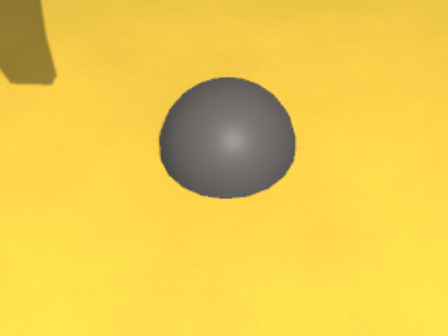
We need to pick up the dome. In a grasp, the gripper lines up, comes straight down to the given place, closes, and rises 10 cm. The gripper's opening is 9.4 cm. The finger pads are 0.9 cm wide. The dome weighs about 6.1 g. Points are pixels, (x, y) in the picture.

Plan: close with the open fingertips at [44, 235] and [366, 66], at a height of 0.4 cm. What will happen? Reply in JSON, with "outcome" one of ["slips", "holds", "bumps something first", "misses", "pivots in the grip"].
{"outcome": "holds"}
